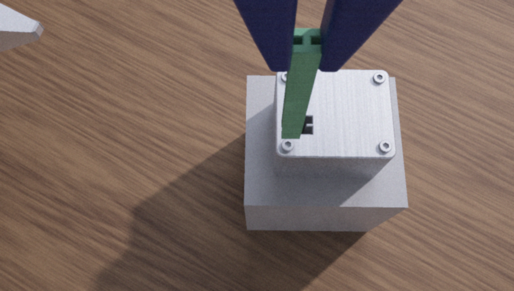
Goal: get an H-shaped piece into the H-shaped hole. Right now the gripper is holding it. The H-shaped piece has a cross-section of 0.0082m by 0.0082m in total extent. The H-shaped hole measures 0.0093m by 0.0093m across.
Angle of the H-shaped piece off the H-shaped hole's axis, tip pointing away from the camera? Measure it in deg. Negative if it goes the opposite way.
+2
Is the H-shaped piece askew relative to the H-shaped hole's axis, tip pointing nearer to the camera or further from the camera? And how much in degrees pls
further, 2°
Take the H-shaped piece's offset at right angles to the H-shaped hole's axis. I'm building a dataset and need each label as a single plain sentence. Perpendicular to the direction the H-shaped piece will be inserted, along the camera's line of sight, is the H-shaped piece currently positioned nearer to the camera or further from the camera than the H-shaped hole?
It is positioned nearer to the camera.
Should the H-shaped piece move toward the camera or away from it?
away
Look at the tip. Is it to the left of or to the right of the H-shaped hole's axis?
left
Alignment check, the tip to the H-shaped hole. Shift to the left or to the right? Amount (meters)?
right, 0.0049 m
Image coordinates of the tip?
[290, 130]
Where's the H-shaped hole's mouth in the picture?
[302, 124]
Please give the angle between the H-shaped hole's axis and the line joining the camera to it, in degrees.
23°
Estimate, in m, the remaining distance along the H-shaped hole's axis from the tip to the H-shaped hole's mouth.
0.0116 m
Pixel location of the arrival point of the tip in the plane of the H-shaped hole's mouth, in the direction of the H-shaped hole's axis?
[288, 139]
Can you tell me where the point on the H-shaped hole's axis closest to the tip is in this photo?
[305, 115]
